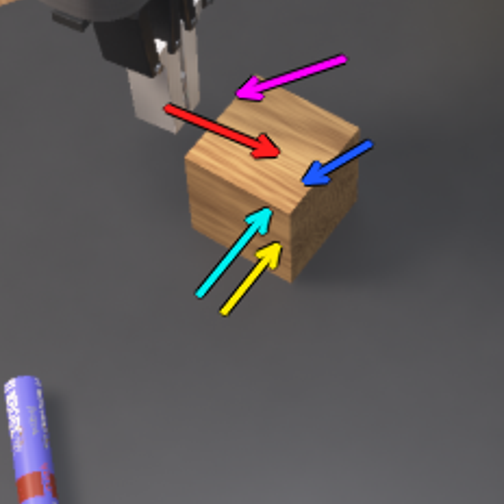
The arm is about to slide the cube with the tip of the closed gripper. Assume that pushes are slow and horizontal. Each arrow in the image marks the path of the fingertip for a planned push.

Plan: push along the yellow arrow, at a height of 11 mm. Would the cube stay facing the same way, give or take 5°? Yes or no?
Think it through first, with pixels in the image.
The push goes from [224, 312] to [276, 246].
In the image, it goes mostly up.
The center of mass is at [273, 179]. Projected to the push's height, it's at [274, 199].
The push's line passes right of the center of mass.
Pushing up, right of the center of mass, turns it counterclockwise.
Answer: No
